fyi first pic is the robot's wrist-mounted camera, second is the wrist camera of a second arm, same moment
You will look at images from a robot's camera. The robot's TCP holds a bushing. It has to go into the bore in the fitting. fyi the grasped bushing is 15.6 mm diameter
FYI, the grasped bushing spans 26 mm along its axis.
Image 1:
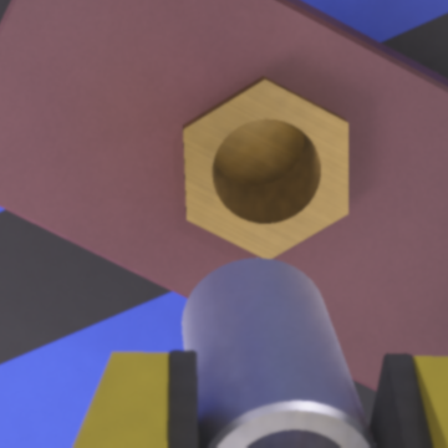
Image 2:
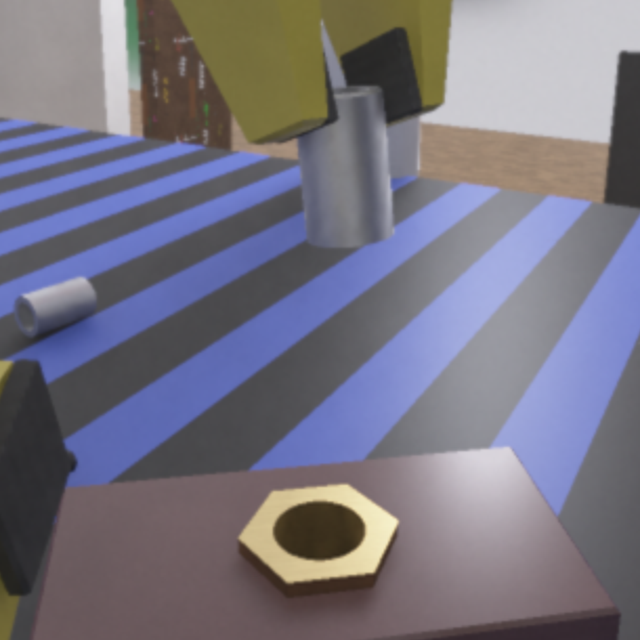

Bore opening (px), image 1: [266, 172]
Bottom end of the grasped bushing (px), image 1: [254, 322]
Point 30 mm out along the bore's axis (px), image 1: [285, 233]
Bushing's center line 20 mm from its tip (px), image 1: [280, 439]
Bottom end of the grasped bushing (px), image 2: [350, 235]
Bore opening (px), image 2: [319, 529]
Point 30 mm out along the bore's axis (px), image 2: [321, 387]
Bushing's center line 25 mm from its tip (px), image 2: [337, 95]
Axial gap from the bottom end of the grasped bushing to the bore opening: 57.9 mm
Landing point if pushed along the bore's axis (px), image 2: [344, 515]
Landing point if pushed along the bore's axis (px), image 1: [228, 174]
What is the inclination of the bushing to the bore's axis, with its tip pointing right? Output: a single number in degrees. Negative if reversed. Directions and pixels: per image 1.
-1.0
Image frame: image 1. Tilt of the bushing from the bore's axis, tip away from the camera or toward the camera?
Toward
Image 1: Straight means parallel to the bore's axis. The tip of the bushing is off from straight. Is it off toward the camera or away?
toward
